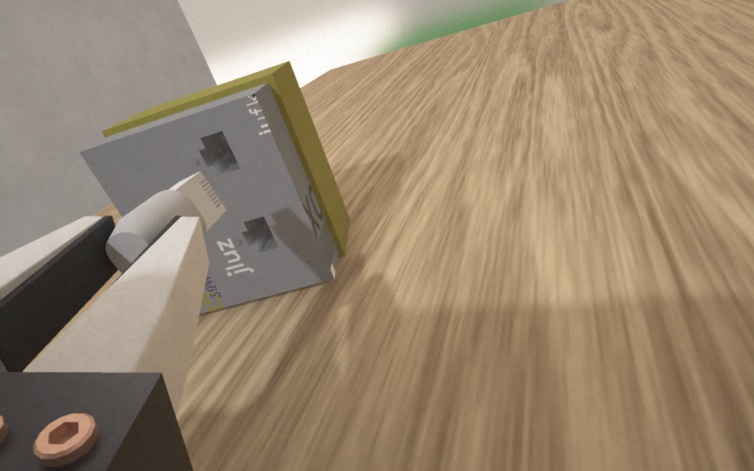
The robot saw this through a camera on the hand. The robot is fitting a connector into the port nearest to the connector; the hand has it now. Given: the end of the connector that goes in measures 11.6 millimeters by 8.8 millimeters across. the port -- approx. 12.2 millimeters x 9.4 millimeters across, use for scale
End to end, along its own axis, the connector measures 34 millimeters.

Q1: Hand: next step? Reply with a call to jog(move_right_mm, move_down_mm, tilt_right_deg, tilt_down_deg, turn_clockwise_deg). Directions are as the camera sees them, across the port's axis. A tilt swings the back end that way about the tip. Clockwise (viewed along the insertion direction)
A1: jog(-2.1, -3.8, 1, 4, 9)
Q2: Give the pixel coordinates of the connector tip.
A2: (203, 195)
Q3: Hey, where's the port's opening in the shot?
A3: (220, 153)
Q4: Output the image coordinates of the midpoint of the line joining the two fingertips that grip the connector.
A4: (150, 238)
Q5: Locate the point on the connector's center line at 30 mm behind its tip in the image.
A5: (145, 247)
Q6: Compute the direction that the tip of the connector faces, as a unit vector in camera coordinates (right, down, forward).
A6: [0.02, -0.43, 0.90]
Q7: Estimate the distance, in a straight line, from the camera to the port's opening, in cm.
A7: 14.1 cm
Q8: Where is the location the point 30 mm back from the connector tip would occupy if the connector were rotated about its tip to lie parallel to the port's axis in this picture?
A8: (150, 256)
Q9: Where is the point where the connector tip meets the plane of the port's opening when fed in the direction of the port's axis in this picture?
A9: (229, 165)
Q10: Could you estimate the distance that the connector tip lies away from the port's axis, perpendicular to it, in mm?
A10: 4 mm
